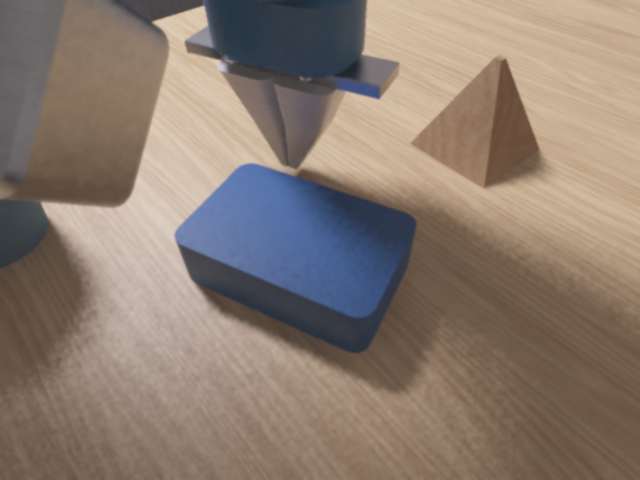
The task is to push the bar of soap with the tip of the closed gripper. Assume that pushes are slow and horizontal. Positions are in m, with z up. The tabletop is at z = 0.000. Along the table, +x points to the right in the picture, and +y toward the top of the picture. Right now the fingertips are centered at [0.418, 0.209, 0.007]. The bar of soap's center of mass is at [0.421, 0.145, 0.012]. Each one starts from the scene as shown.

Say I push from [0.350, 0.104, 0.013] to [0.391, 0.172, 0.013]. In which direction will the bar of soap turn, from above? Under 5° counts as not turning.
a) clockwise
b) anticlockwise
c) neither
a

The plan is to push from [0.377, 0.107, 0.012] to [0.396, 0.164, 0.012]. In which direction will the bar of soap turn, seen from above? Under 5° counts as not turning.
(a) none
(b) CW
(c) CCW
b

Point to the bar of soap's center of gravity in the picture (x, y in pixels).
[297, 248]

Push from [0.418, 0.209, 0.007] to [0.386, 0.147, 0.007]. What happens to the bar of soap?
It slides, and turns counterclockwise by about 45° (seen from above).

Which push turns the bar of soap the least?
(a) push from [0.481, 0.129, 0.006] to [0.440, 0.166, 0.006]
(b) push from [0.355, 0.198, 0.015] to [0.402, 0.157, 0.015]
(b)

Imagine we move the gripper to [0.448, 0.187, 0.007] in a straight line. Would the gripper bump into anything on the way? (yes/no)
no

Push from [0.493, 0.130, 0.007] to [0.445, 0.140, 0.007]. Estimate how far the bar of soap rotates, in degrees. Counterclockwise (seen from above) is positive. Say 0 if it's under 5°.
0

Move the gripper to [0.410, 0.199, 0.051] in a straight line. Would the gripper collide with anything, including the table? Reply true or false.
false

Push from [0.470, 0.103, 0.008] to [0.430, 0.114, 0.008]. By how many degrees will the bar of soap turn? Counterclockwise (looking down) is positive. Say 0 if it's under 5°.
-20

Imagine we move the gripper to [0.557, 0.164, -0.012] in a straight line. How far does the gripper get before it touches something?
About 0.057 m

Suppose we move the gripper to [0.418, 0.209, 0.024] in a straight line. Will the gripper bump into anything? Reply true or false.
false

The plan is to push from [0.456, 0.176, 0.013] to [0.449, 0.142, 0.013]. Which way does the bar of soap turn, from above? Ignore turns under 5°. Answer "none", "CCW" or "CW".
CW
